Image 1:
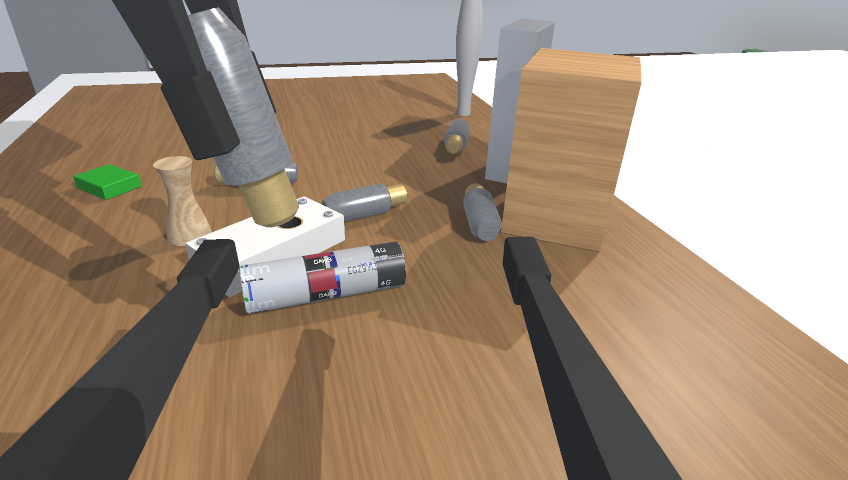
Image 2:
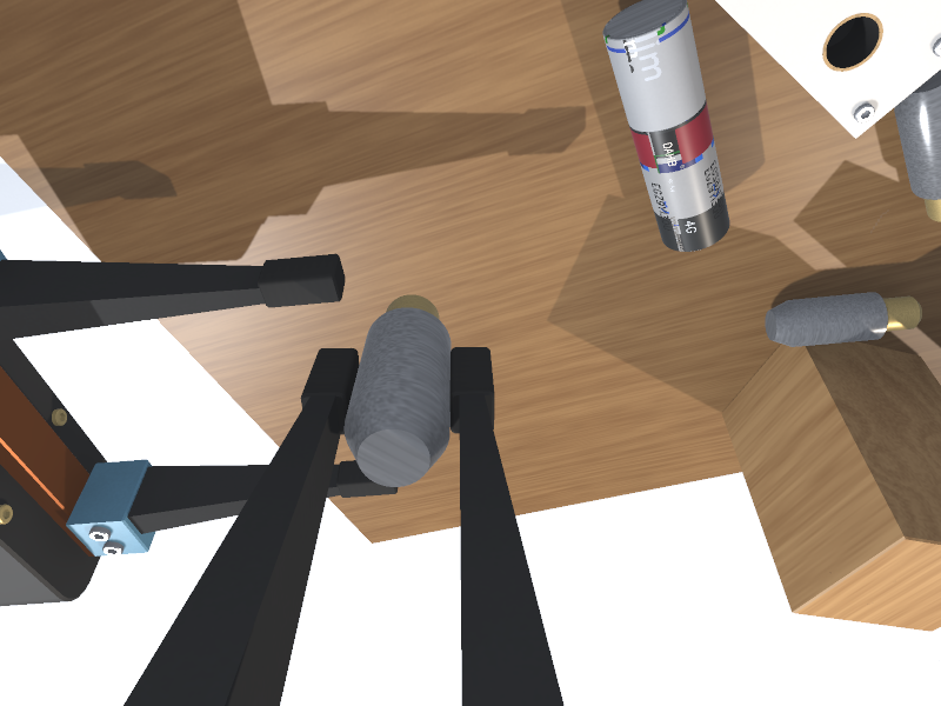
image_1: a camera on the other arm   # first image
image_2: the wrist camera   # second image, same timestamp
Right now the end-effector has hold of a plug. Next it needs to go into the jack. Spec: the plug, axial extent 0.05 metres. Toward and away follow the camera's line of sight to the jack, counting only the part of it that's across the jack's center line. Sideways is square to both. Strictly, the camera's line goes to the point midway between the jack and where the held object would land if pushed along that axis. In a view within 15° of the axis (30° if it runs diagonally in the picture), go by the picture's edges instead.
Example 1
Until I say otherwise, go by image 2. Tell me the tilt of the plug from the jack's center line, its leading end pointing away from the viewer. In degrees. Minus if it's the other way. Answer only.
13

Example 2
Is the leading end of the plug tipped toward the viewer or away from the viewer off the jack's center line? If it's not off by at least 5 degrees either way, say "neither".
Away

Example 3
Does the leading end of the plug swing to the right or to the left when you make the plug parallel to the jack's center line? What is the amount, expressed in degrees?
Right, 8 degrees
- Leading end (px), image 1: (279, 219)
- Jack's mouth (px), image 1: (289, 222)
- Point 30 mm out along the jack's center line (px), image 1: (282, 167)
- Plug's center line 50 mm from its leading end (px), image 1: (194, 16)
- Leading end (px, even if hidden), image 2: (412, 316)
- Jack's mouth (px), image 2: (852, 43)
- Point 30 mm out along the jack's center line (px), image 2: (909, 93)
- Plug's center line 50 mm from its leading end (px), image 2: (394, 456)
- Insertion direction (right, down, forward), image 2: [0.00, -0.71, 0.71]
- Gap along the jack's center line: 62.2 mm
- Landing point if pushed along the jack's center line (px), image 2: (426, 173)
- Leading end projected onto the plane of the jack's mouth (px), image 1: (300, 389)
